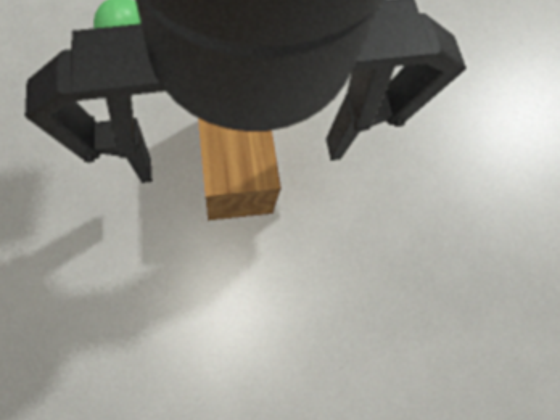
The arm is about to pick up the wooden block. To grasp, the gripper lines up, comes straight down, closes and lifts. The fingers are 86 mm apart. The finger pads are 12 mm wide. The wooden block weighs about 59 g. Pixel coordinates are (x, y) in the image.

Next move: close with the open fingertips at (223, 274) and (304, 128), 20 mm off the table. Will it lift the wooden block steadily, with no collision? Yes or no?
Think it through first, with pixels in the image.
Way in: clear.
The fingers overlap it by 29 mm from their tips.
They meet a corner or a slope.
That's too steep for friction to hold.
Answer: No
